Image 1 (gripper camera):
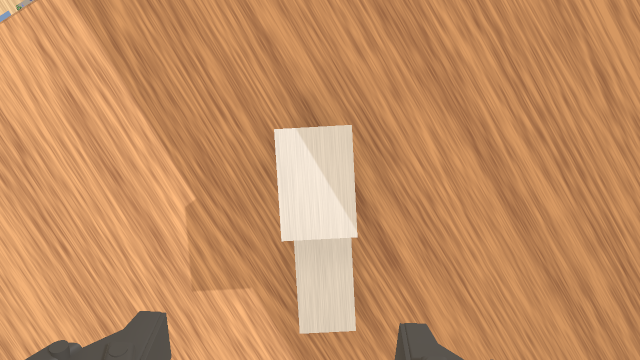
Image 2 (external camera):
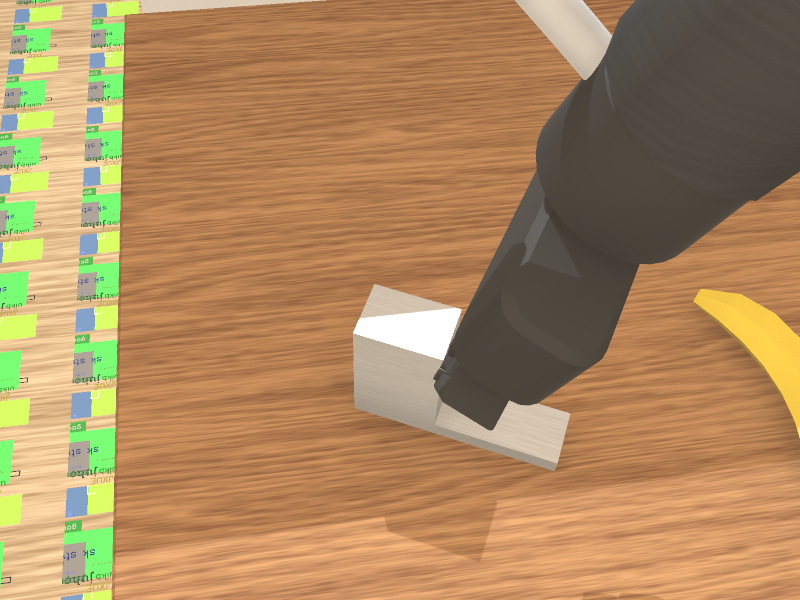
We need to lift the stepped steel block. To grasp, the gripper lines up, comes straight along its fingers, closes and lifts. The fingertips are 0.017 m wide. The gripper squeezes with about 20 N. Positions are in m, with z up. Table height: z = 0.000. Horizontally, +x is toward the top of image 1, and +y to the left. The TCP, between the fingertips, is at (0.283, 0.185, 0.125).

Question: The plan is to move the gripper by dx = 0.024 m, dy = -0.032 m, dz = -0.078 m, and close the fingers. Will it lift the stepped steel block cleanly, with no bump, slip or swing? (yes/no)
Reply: no

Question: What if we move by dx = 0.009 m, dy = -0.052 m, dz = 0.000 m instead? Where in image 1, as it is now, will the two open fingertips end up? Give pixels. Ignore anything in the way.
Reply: (344, 304) and (574, 314)

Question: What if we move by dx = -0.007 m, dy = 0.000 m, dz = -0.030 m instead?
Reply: (195, 320) and (384, 328)
